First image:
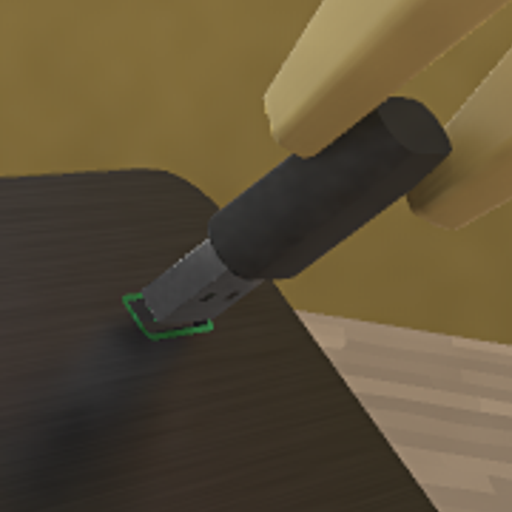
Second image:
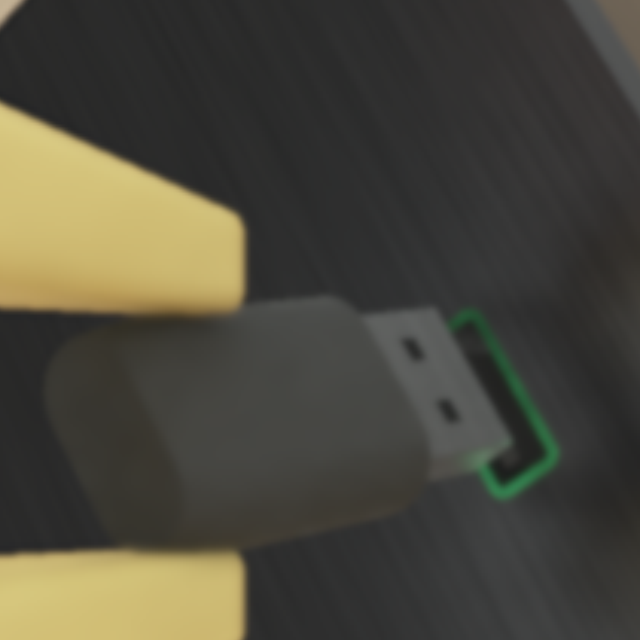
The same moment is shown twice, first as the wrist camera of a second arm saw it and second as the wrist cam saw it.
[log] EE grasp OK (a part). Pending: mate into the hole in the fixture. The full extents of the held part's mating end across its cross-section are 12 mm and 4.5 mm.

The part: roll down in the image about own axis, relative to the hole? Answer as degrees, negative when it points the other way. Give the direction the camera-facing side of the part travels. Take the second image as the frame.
1

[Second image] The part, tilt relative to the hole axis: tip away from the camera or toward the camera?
Toward

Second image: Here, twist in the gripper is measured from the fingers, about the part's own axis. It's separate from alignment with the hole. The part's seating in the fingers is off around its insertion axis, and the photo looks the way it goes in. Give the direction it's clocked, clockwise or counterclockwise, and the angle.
counterclockwise, 31°

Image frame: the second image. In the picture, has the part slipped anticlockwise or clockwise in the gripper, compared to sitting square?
anticlockwise

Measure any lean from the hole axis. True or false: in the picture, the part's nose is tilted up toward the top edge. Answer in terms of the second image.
True

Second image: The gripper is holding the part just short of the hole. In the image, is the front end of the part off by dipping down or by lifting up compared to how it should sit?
up

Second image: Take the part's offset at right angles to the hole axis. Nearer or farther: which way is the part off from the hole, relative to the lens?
Farther

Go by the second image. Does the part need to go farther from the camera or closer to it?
Closer to the camera, by 1 mm.
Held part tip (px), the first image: [175, 306]
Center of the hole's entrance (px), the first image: [168, 313]
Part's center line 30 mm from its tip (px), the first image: [366, 161]
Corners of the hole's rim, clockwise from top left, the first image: [126, 301], [186, 292], [209, 325], [149, 335]
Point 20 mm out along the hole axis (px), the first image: [276, 205]
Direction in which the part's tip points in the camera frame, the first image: [-0.67, 0.59, 0.45]
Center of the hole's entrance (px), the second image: [486, 403]
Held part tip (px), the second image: [454, 389]
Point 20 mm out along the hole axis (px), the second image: [333, 399]
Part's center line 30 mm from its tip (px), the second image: [188, 432]
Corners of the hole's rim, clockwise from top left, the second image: [424, 353], [471, 316], [551, 455], [501, 490]
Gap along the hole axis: 2 mm
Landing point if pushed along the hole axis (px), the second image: [470, 390]
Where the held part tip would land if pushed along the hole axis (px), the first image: [163, 318]

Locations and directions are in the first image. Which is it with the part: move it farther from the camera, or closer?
Move it farther from the camera, 2 mm.

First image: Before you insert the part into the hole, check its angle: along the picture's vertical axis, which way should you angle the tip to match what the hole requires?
Down

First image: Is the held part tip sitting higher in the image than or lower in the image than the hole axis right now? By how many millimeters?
0 mm

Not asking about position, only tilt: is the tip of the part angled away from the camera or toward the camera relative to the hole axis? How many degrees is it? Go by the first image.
Toward, 1 degree

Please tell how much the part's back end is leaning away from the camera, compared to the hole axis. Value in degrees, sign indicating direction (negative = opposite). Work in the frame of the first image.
1
